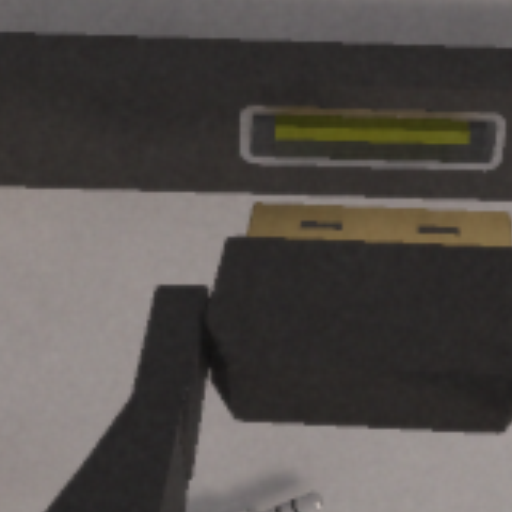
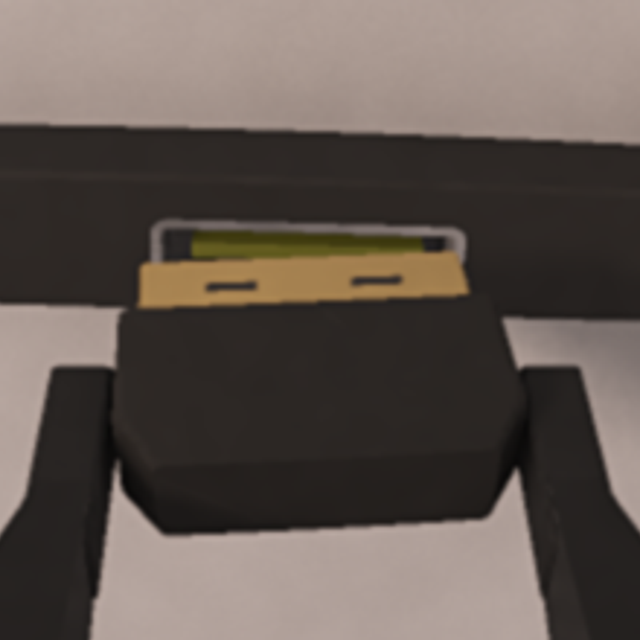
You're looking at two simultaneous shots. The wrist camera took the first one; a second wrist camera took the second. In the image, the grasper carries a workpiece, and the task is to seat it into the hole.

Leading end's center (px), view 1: (380, 226)
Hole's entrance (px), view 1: (372, 138)
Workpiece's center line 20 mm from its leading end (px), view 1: (373, 331)
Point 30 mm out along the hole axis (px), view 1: (377, 282)
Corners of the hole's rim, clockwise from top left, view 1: (247, 112), (498, 120), (492, 163), (248, 156)
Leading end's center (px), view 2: (300, 281)
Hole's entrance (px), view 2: (307, 257)
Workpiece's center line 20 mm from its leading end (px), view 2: (317, 412)
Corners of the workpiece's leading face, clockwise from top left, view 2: (139, 262), (459, 250), (454, 300), (143, 312)
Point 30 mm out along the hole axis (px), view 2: (311, 439)
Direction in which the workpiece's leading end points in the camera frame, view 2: [-0.07, -0.60, 0.80]
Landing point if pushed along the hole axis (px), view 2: (299, 216)
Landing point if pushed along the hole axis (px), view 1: (378, 173)
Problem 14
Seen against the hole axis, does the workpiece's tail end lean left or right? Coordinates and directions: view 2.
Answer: Right
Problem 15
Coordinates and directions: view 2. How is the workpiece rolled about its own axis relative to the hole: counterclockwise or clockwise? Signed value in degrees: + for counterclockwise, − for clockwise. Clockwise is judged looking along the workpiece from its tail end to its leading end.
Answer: 2.0
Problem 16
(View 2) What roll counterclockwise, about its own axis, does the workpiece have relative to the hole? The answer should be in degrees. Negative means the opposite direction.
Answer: 2.0
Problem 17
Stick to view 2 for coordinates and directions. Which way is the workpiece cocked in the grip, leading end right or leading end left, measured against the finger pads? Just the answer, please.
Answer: Left
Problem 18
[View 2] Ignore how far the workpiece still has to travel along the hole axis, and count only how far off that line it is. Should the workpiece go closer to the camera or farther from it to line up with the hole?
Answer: Farther
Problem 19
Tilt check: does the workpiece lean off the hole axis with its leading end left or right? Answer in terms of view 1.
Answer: Right
